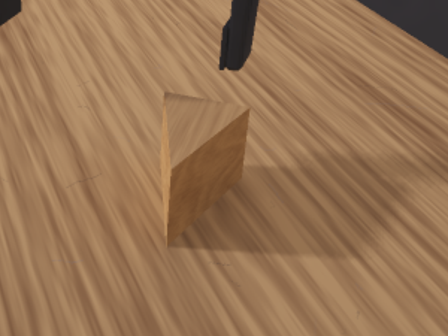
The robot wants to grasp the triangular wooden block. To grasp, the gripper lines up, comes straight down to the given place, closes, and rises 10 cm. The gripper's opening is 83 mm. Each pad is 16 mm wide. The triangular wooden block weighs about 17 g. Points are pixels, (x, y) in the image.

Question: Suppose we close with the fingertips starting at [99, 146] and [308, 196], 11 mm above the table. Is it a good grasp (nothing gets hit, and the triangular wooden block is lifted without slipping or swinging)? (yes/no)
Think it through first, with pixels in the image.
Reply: Way in: clear.
The fingers overlap it by 22 mm from their tips.
Width at the pads: 27 mm
Once gripped, the pads press on it about 20° from head-on.
Weight: about 17 g
Center of mass: [192, 157], 0 mm horizontally from the middle of where it's gripped
The pads can hold that.
Answer: yes
